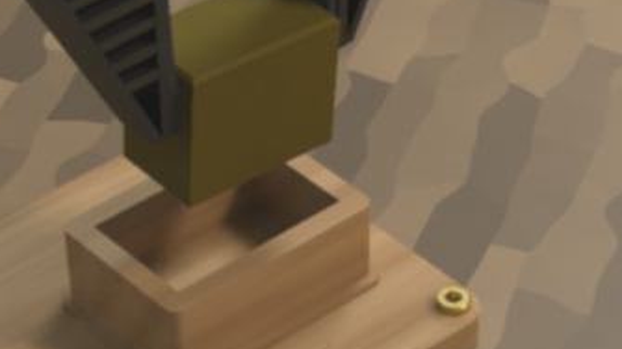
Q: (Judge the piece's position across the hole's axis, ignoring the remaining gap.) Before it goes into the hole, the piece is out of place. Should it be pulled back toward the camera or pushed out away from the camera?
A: Pushed out
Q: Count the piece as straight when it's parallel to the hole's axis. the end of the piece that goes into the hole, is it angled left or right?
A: left
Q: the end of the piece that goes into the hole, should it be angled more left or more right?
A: right
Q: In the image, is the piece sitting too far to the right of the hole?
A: Yes
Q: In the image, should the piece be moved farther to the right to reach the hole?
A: No
